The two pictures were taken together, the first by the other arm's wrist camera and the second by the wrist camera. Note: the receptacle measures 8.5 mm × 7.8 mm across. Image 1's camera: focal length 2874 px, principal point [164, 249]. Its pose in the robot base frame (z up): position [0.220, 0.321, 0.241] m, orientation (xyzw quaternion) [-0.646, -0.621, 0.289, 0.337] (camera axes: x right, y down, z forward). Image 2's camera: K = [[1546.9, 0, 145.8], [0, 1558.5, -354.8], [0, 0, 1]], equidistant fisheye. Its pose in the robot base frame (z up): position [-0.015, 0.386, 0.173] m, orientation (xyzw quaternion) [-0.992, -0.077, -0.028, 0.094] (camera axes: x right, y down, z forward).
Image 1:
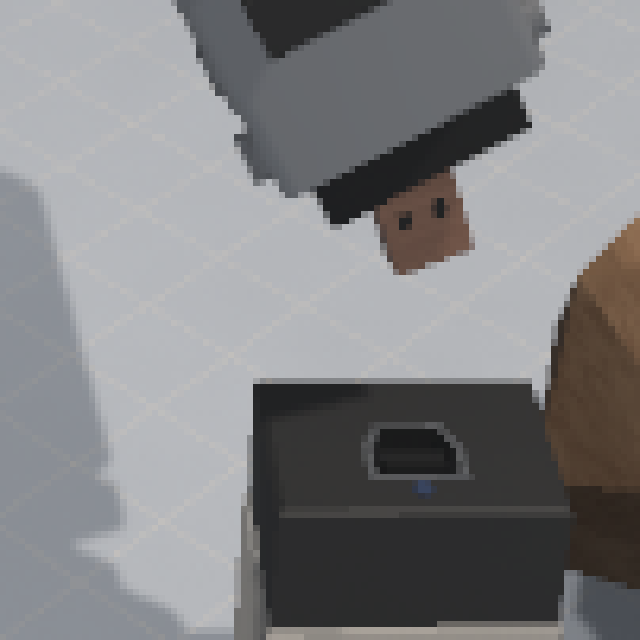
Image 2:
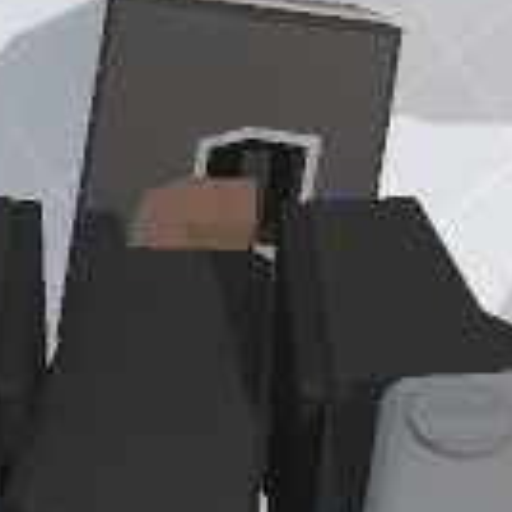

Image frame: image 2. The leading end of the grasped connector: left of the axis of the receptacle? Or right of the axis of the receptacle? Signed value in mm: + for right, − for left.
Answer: -4
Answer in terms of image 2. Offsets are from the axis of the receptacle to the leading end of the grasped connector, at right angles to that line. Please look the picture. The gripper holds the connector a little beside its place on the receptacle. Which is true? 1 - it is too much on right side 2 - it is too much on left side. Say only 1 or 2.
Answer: 2
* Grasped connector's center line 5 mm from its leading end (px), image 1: [413, 204]
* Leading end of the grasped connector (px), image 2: [200, 229]
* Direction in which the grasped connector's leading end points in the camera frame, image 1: [0.29, 0.83, 0.48]
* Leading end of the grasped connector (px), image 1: [425, 247]
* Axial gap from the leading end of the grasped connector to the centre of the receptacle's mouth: 21 mm
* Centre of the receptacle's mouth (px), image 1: [413, 451]
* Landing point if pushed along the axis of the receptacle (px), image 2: [203, 184]
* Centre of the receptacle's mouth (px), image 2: [251, 191]
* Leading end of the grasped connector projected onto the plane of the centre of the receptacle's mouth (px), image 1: [408, 429]
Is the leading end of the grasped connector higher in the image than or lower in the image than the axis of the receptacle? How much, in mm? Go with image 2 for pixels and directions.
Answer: 1 mm higher
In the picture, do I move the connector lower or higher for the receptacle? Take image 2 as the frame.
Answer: Move it lower in the picture.
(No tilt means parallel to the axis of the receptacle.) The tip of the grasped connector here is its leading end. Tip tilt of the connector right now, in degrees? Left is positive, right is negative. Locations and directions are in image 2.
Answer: -5°
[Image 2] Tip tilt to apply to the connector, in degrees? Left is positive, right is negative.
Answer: +5°
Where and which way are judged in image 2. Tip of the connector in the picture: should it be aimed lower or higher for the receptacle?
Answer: lower
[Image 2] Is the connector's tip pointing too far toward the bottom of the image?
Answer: No
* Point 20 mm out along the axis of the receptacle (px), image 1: [430, 279]
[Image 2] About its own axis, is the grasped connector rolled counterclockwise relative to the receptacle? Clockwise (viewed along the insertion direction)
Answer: Yes
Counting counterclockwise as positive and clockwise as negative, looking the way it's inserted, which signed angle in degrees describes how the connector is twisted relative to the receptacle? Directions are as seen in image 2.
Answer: 8°
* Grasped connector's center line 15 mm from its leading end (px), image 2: [175, 350]
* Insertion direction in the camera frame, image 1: [-0.04, 0.86, 0.51]
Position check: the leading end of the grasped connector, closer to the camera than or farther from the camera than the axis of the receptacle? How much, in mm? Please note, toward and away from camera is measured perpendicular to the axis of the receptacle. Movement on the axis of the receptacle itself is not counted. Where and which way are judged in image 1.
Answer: 4 mm farther
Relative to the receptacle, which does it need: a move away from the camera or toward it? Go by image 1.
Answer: toward
